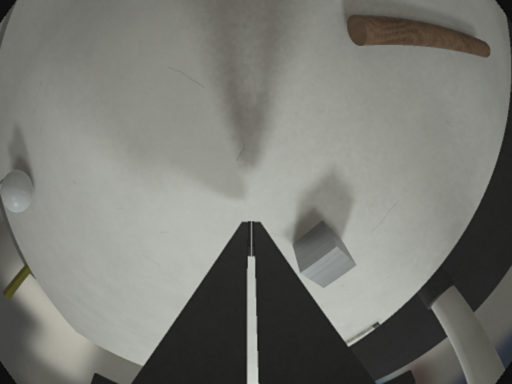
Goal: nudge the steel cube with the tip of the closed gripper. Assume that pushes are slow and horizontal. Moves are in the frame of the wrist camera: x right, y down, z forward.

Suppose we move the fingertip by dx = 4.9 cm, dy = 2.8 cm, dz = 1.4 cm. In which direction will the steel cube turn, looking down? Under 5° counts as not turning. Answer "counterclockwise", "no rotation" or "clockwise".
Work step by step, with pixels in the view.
The push goes from [251, 225] to [318, 257].
In the view, it goes mostly right.
The center of mass is at [323, 255]. Projected to the push's height, it's at [326, 261].
The push's line passes through the center of mass.
Pushing right, through the center of mass, slides it with almost no turn.
Answer: no rotation
